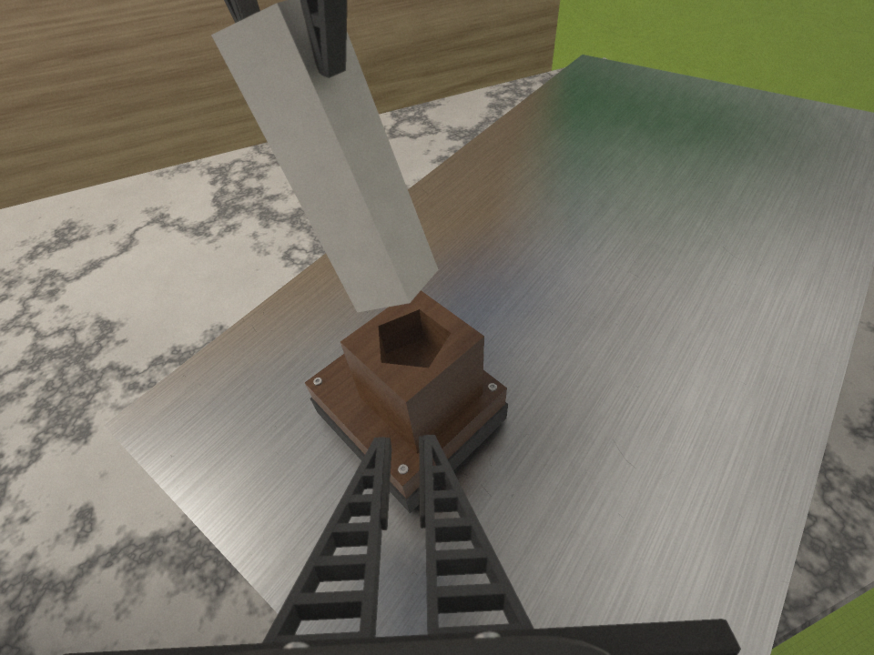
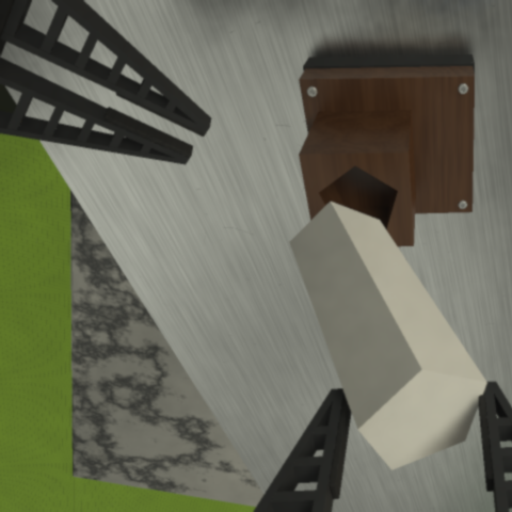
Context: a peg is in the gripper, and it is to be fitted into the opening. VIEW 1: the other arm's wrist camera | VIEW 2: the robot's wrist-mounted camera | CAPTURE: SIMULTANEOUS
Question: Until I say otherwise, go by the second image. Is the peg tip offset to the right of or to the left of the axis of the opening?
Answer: Left

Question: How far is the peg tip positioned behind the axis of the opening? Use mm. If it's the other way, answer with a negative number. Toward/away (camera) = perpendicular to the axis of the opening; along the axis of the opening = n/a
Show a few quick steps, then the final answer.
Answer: The second image: leading end at [337, 243], opening at [359, 203]
The first image: leading end at [393, 285], opening at [411, 338]
Let g be the gap along the axis, d the offset away from the second image's camera, and s the offset to the right in the second image
s ≈ -4.9 mm
In the second image it looks 15.9 mm out along the axis: 0.5 g + 0.86 d + 0.02 s = 15.9
In the first image it looks -3.2 mm across the axis (right is positive): 0.95 d - 0.3 s = -3.2
Solving: g = 40.5 mm, d = -4.9 mm
Answer: -4.9

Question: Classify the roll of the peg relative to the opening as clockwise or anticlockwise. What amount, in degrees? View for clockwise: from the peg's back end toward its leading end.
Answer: 1° anticlockwise

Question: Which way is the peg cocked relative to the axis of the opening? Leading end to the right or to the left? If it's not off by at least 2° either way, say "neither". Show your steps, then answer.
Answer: Leading end at [337, 243]
50 mm back along its center line: [379, 326]
If it were straight, that would be at [314, 339]
The difference has a component of 61.0 px to the right
At about 3.47 px/mm, that's 61.0 / 3.47 = 17.6 mm
Its back end leans asin(17.6 / 50) = 21° that way, so its leading end points to the left
Answer: Left

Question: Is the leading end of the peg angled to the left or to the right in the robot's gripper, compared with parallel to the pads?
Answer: Left

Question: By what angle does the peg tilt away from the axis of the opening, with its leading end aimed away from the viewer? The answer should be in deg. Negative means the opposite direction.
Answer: 8
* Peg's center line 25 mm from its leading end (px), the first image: [365, 224]
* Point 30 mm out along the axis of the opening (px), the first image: [403, 291]
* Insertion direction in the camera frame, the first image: [0.06, 0.64, 0.77]
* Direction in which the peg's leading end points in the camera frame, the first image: [0.33, 0.78, 0.54]
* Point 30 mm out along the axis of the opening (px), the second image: [351, 241]
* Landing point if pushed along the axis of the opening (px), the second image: [350, 190]
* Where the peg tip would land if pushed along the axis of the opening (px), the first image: [406, 351]
